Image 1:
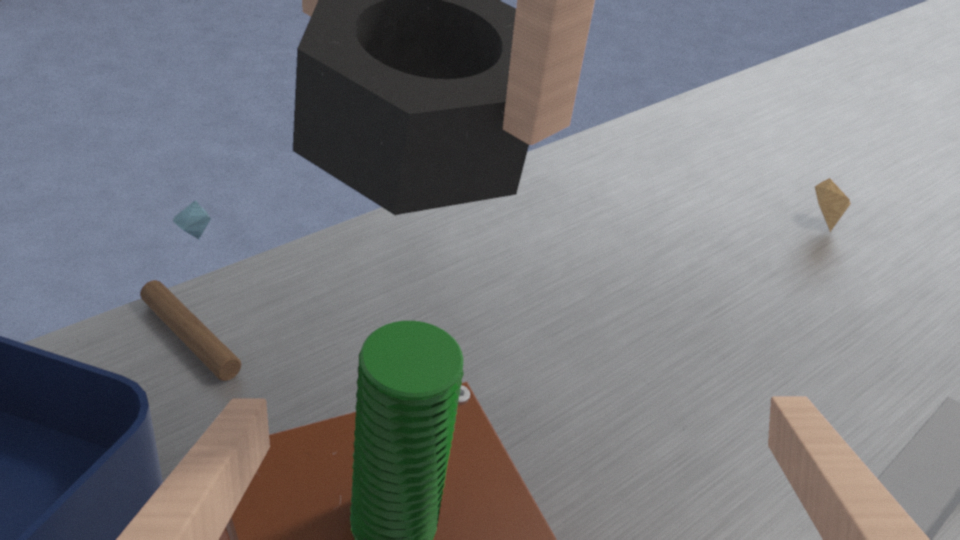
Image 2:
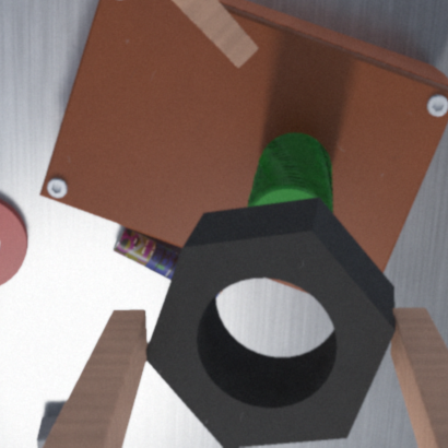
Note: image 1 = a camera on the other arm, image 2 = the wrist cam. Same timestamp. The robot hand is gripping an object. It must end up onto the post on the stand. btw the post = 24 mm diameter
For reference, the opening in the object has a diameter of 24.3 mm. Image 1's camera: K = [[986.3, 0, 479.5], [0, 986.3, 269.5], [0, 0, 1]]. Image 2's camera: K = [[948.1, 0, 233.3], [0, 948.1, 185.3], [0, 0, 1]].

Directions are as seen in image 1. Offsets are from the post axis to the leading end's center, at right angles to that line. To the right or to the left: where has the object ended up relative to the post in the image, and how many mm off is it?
To the left, 4.0 mm

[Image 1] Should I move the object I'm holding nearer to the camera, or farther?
I should move it farther.

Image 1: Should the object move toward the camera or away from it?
away

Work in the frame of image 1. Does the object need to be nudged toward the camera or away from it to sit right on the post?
Away from it

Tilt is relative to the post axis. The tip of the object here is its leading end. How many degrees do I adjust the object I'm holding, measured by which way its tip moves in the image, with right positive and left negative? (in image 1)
3°

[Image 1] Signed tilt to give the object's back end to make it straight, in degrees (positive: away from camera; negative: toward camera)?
+2°

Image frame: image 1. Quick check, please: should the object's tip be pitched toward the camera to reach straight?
Yes
